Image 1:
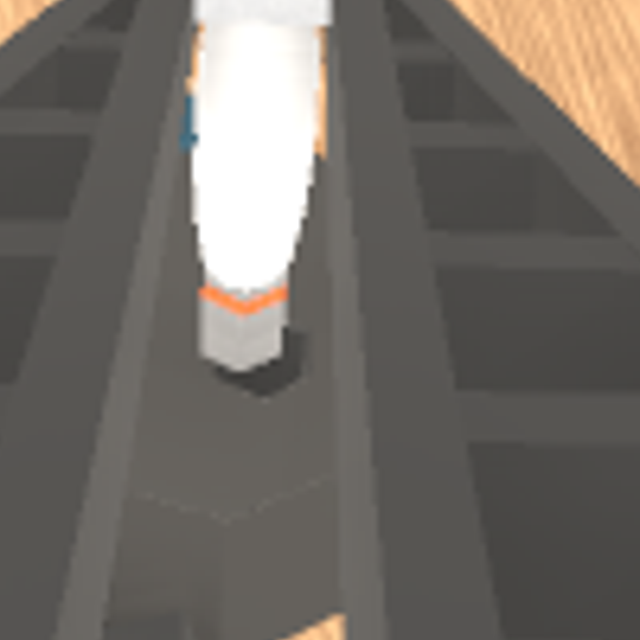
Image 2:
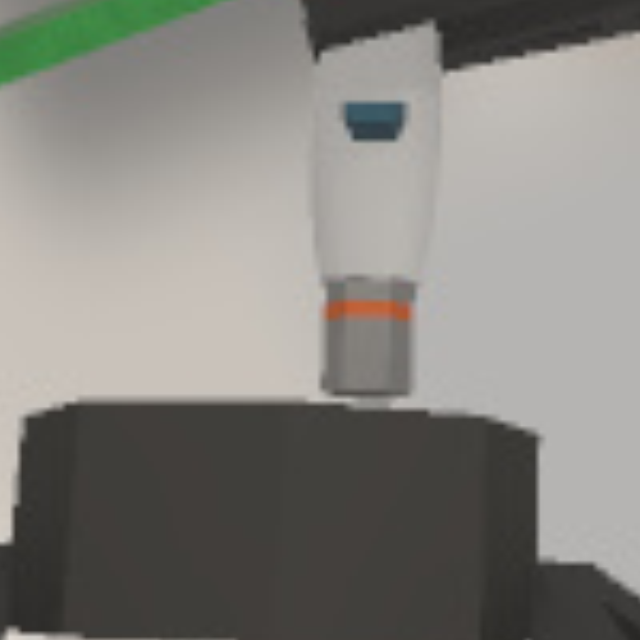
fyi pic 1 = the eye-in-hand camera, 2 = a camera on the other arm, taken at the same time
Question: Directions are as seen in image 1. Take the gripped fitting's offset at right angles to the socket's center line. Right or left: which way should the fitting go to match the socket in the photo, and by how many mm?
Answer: Right, 1.8 mm
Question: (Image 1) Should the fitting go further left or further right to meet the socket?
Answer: right
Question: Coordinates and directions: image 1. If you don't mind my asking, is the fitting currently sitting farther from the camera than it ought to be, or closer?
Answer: closer
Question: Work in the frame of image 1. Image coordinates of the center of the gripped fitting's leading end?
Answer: [241, 336]
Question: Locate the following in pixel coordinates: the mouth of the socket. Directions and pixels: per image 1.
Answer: [263, 353]
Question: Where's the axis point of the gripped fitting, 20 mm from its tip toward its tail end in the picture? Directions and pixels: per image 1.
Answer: [254, 135]
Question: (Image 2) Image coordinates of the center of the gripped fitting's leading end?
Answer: [365, 394]
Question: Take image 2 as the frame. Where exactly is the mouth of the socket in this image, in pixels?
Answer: [354, 430]
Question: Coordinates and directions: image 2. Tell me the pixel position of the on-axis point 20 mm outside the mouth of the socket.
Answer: [364, 190]
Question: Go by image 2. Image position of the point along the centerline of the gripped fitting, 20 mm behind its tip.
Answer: [375, 154]
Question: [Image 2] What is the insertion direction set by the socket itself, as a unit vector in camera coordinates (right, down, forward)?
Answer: [-0.03, 0.96, -0.28]
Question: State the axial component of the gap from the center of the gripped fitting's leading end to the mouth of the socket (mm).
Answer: 2.7
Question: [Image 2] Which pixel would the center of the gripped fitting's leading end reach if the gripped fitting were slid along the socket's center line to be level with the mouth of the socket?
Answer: [364, 429]
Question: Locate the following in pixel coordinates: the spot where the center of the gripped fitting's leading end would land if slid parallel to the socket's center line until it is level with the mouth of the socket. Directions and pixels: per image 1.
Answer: [240, 362]
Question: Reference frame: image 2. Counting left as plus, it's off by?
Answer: -0.8 mm
